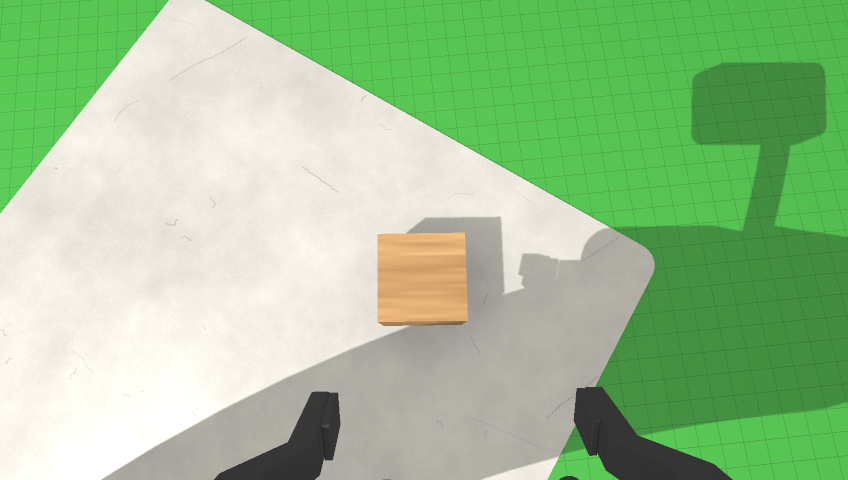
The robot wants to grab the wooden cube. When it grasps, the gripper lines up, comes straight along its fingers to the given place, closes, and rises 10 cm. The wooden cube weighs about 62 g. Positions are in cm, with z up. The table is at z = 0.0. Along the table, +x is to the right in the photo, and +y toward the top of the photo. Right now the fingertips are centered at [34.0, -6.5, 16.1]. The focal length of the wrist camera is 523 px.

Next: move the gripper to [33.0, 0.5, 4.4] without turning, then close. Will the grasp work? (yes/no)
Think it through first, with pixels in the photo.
Open fingertips: [358, 248] and [486, 246]
Their height above the table: 4.4 cm
Way in: clear.
The fingers overlap it by 0.6 cm from their tips.
Width at the pads: 4.6 cm
Once gripped, the pads press on it head-on.
Weight: about 62 g
Center of mass: [422, 282]
The pads can hold that.
Answer: yes
